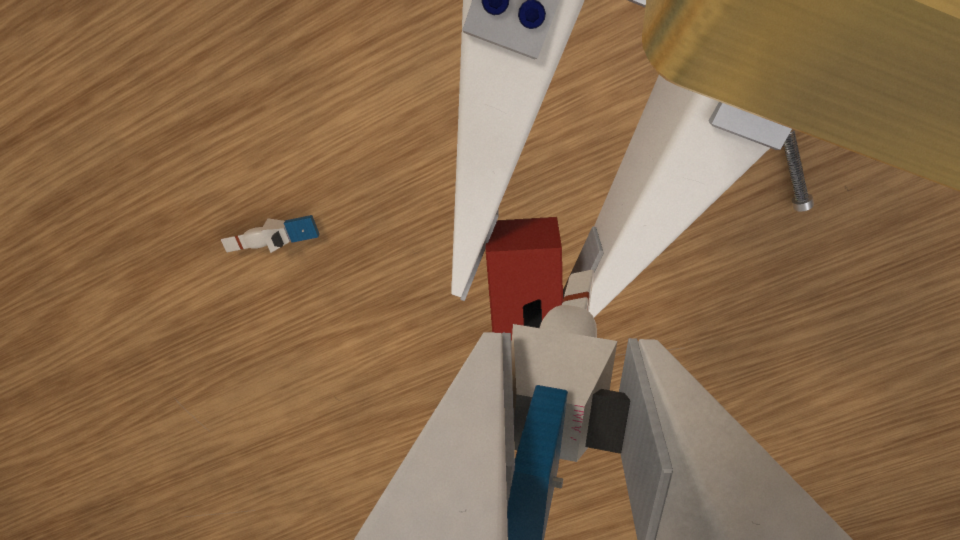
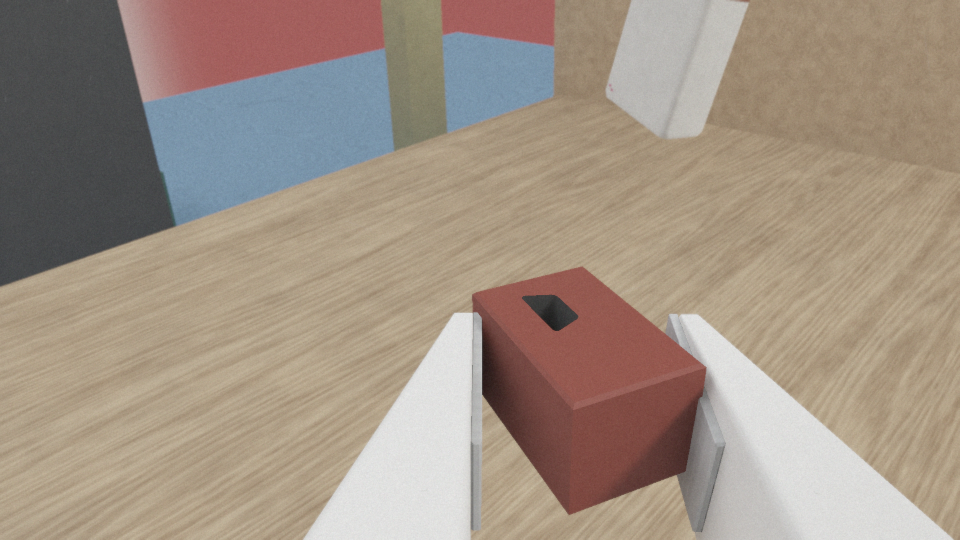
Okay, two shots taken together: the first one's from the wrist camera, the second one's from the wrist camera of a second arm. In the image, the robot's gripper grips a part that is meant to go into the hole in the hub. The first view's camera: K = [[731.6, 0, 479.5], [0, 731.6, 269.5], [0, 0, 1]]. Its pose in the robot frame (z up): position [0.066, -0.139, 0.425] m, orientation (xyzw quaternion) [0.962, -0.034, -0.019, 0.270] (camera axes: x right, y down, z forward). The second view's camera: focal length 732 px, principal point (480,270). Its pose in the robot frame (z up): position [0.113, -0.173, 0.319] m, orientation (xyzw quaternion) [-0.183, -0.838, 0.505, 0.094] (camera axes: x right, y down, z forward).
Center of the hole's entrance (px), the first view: (532,315)
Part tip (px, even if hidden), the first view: (579,290)
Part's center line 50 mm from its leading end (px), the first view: (541,451)
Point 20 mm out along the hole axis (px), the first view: (536,363)
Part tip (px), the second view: (655,118)
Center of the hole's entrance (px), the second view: (552,309)
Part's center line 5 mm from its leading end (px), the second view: (676,54)
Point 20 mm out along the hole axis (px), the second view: (555,178)
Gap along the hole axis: 37.6 mm
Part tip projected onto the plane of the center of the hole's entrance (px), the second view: (624,475)
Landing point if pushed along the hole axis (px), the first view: (564,206)
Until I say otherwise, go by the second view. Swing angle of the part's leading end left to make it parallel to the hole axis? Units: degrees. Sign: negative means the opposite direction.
-13
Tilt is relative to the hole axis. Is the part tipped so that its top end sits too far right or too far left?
right
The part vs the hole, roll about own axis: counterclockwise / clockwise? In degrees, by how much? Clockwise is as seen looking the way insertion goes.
Clockwise, 7°
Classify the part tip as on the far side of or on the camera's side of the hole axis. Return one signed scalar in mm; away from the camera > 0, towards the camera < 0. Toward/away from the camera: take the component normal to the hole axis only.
-31.9
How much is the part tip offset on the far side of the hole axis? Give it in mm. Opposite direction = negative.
-31.9
